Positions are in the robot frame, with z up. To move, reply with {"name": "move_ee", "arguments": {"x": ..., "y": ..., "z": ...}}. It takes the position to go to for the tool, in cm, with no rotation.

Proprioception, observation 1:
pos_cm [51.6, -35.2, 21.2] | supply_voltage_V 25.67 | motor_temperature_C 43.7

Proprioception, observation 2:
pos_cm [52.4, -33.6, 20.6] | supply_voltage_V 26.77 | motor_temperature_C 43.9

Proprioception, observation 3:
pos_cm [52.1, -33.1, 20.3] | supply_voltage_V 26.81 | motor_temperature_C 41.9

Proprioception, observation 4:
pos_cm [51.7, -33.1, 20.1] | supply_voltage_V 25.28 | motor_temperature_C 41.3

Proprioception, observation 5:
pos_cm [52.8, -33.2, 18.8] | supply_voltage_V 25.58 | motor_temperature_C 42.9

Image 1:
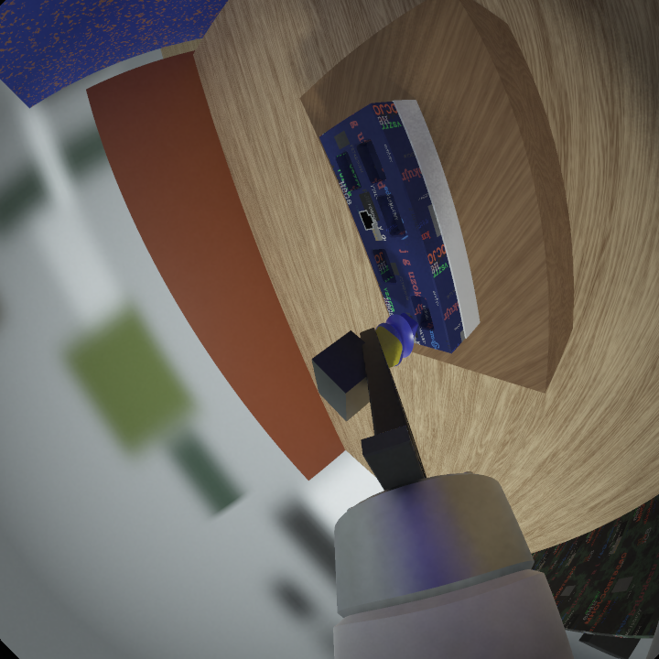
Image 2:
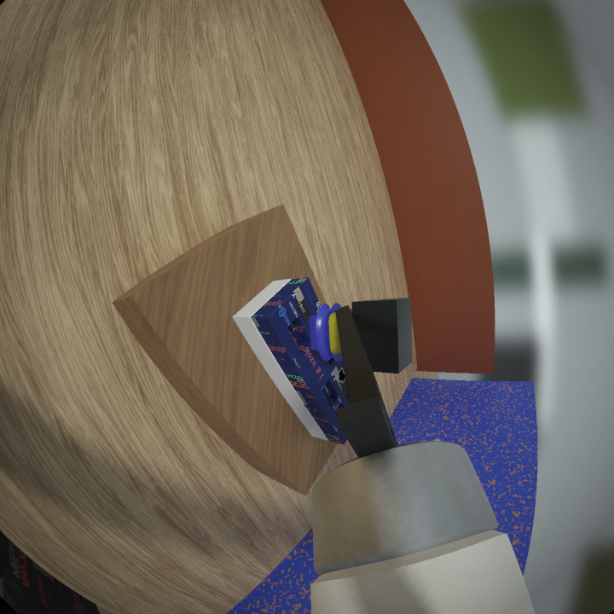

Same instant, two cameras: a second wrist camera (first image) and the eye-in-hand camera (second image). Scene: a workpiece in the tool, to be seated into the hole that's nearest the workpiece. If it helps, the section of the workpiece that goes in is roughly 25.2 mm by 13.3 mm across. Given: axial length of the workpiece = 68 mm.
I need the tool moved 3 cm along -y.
{"name": "move_ee", "arguments": {"x": 52.8, "y": -36.2, "z": 18.8}}
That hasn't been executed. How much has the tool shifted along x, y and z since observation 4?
[1.1, -0.1, -1.3]
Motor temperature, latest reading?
42.9 C
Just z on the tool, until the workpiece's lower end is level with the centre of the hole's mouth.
{"name": "move_ee", "arguments": {"x": 52.8, "y": -33.2, "z": 17.3}}
